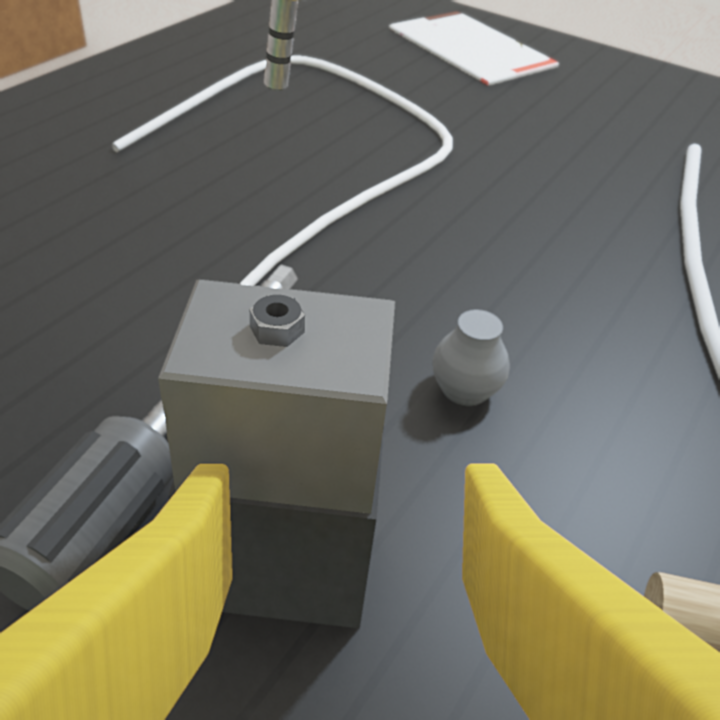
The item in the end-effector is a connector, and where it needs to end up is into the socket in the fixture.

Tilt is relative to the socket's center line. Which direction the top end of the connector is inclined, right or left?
It is inclined to the right.
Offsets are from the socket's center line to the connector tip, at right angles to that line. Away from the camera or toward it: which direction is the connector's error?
Away from the camera.
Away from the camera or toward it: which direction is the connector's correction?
Toward the camera.
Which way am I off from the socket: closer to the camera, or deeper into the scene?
Deeper into the scene.
